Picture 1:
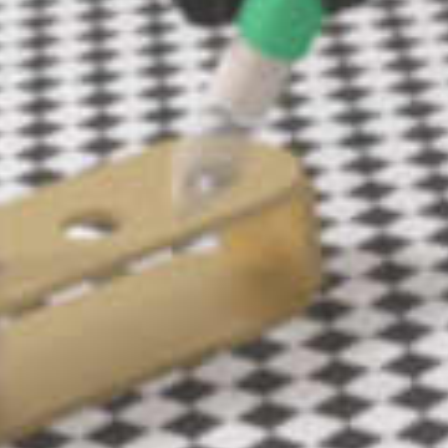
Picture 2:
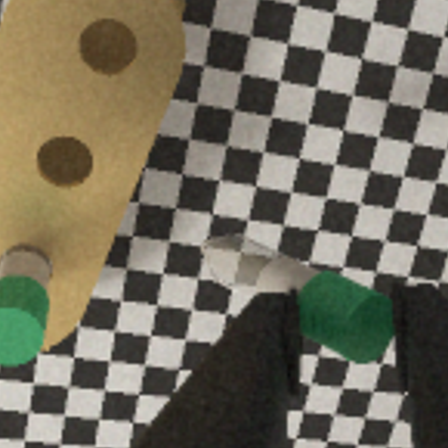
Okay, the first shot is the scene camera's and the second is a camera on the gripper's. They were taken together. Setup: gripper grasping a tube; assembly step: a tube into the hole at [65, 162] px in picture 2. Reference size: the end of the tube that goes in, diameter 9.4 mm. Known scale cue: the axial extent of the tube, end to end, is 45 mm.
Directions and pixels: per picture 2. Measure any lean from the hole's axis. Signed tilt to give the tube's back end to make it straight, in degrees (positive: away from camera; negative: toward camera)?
+7°

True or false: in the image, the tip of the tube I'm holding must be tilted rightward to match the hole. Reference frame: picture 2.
True

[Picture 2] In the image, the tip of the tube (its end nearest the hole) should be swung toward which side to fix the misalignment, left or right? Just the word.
right

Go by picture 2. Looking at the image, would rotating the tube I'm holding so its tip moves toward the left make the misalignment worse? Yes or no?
Yes

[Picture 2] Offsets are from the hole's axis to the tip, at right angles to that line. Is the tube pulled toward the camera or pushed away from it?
pushed

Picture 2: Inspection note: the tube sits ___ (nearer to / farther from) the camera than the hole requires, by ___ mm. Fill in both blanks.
Farther from, 11.6 mm

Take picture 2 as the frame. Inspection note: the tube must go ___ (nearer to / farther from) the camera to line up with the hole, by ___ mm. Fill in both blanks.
Nearer to, 11.6 mm

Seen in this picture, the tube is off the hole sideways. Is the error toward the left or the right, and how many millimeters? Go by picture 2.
Toward the right, 25.7 mm

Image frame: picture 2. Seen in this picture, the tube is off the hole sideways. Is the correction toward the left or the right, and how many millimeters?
Toward the left, 25.7 mm
